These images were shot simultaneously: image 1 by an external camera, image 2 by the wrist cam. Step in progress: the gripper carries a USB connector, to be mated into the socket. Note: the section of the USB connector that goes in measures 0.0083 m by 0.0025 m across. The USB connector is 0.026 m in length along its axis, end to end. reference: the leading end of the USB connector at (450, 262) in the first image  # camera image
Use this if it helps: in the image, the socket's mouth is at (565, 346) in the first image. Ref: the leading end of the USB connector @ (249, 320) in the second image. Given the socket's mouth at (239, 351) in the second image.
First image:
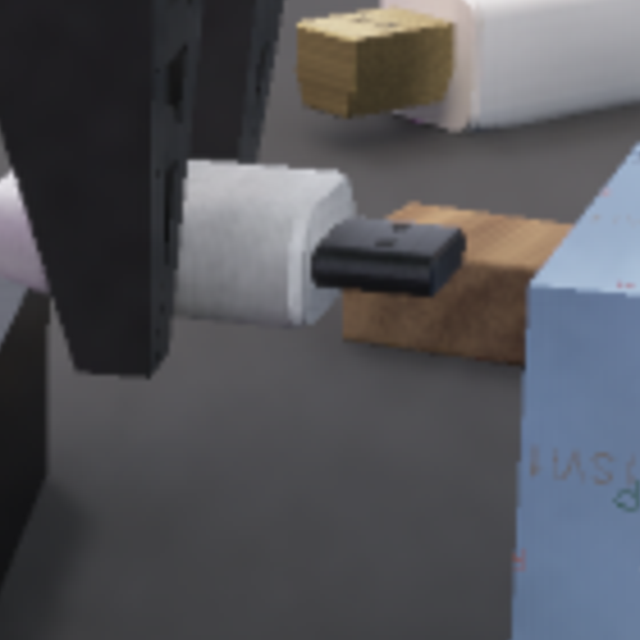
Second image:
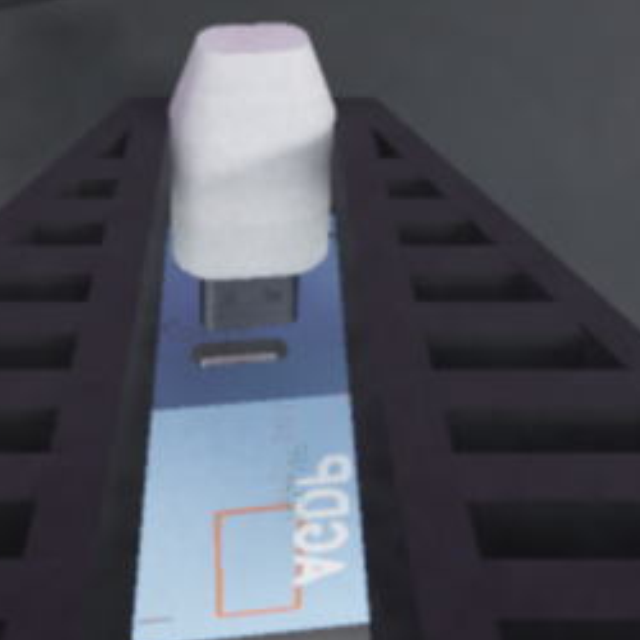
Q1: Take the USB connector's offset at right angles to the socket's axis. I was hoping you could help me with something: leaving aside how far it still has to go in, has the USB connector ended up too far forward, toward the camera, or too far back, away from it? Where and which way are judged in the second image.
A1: forward
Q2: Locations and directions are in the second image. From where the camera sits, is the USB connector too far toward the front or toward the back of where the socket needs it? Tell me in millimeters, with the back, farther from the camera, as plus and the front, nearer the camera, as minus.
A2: -4.0 mm
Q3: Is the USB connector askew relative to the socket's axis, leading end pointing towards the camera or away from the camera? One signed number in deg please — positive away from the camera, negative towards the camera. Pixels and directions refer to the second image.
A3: 0
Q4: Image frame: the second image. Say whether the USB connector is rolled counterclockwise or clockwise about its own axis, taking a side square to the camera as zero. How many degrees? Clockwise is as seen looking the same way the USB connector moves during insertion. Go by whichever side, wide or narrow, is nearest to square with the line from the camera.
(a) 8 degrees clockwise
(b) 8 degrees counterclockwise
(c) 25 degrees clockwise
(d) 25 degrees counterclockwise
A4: b
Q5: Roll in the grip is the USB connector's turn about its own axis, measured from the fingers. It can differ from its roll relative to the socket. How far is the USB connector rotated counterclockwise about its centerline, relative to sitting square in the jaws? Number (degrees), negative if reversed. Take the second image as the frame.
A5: 7
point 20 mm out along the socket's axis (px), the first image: (216, 313)
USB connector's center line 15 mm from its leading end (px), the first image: (190, 238)
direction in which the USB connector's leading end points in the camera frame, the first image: [0.96, 0.12, -0.26]
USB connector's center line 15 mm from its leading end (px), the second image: (251, 167)
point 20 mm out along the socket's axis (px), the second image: (239, 160)
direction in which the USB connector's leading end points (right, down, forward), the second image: [-0.01, 0.89, 0.46]
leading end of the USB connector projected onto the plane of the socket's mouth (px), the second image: (248, 382)
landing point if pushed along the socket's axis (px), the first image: (570, 273)
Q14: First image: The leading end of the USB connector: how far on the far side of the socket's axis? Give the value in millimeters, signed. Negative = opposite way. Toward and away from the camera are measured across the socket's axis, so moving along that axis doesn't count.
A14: -0.8
